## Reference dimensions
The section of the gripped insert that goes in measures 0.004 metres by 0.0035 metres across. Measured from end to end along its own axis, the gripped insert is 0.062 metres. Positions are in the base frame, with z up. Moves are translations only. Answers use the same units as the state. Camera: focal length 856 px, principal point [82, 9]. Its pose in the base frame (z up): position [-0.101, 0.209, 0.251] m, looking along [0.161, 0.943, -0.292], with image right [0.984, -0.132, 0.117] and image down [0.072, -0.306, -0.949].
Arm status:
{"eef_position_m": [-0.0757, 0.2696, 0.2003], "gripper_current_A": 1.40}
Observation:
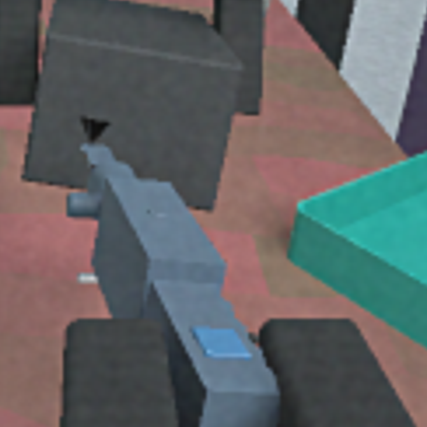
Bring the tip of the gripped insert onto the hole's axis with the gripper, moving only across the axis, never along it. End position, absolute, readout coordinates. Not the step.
[-0.0756, 0.2697, 0.2014]
